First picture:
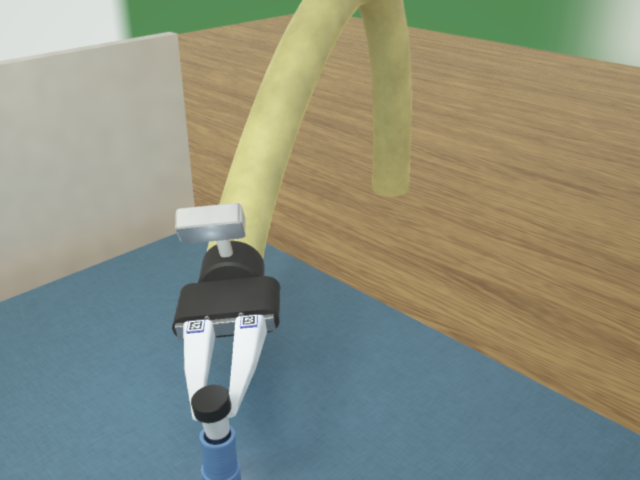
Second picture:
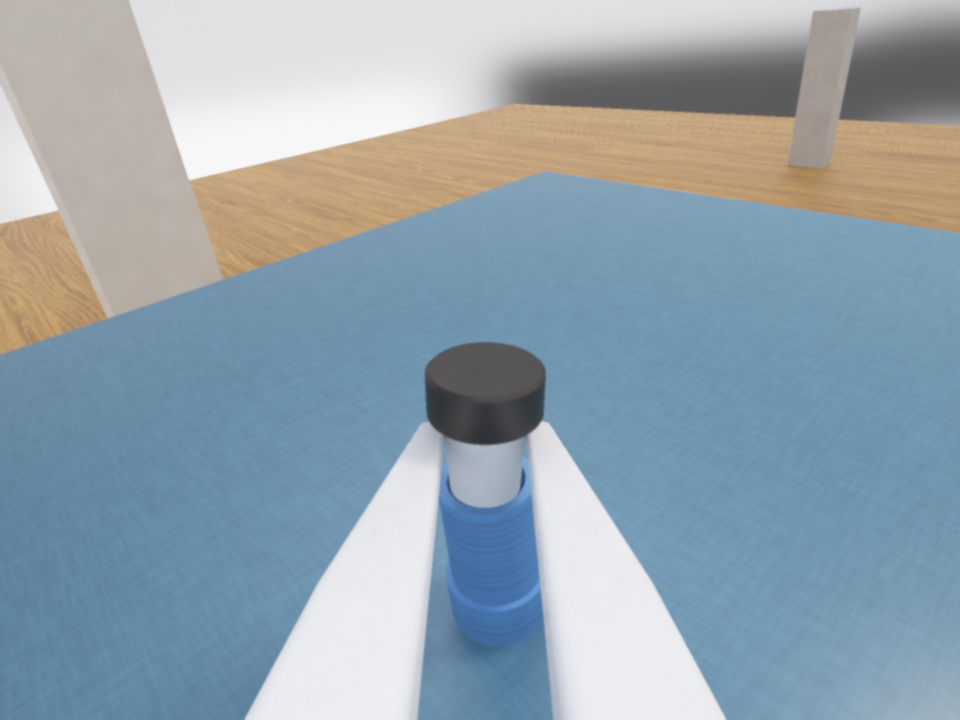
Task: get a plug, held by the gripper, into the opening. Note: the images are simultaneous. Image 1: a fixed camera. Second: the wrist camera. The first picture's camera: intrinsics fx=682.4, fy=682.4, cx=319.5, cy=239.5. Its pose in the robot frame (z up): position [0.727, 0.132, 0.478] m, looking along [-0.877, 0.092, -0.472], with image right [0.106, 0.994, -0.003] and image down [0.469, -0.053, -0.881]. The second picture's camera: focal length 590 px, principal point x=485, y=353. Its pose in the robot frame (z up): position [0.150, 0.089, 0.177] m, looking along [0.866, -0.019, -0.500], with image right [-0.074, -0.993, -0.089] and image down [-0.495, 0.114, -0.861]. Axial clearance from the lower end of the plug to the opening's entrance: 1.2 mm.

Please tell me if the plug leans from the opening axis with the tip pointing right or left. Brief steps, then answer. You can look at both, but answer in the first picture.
Tip at x=217, y=430
30 mm back along its center line: x=211, y=405
If it were straight, that would be at x=215, y=403
The difference has a component of 3.5 px left
At about 1.22 px/mm, that's 3.5 / 1.22 = 2.9 mm
Its upper end leans asin(2.9 / 30) = 6° that way, so its tip points right
Answer: Right

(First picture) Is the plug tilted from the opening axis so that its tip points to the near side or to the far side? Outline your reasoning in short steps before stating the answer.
Tip at x=217, y=430
30 mm back along its center line: x=211, y=405
If it were straight, that would be at x=215, y=403
The difference has a component of 0.9 px to the near side
At about 0.81 px/mm, that's 0.9 / 0.81 = 1.1 mm
Its upper end leans asin(1.1 / 30) = 2° that way, so its tip points to the far side
Answer: Far side

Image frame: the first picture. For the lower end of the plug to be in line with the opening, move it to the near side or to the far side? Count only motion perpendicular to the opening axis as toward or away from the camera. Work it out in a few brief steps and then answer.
The first picture: tip at x=217, y=430, opening at x=217, y=434
The second picture: tip at x=485, y=483, opening at x=486, y=478
Let g be the gap along the axis, d the offset away from the first picture's camera, and s the offset to the right in the first picture
s ≈ 0.8 mm
In the first picture it looks 3.3 mm out along the axis: 0.73 g + 0.69 d = 3.3
In the second picture it looks -1.5 mm out along the axis: 0.74 g - 0.67 d - 0.06 s = -1.5
Solving: g = 1.2 mm, d = 3.5 mm
Answer: Near side
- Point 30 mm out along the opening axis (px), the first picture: x=214, y=407
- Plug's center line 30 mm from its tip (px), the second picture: x=485, y=396
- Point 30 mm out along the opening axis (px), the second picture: x=476, y=395
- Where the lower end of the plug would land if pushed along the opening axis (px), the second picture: x=485, y=486
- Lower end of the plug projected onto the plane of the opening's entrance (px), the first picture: x=217, y=431
